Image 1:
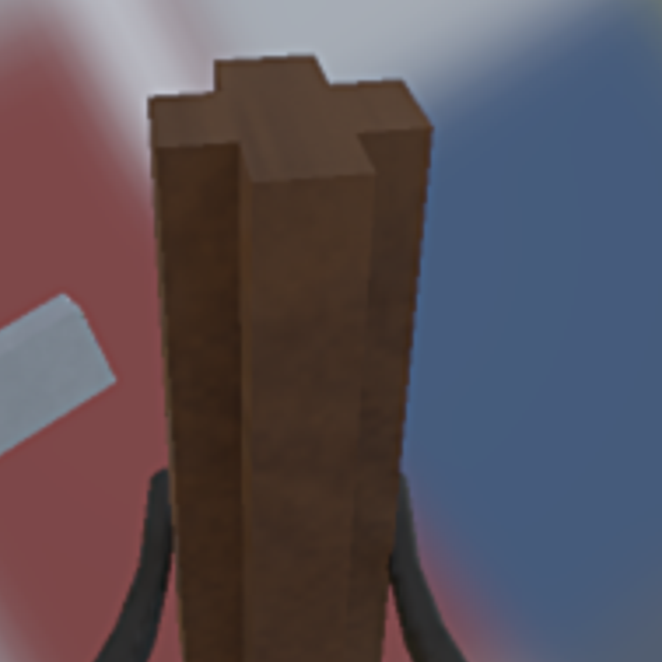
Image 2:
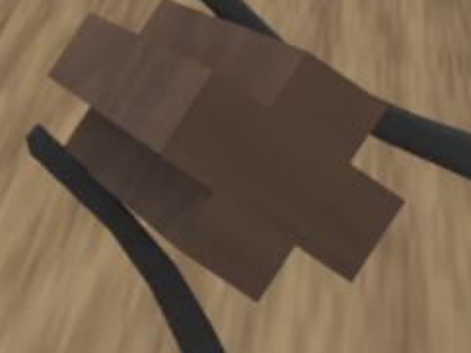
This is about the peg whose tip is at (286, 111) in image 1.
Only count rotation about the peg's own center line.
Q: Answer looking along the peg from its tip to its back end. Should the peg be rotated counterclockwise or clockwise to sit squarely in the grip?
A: clockwise
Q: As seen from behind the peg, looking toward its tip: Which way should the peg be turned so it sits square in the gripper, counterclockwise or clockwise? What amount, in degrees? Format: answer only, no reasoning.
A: counterclockwise, 9.9°
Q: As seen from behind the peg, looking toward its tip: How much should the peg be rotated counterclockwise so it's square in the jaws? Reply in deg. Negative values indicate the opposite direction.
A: 9.9
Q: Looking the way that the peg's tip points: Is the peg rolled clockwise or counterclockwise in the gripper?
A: clockwise
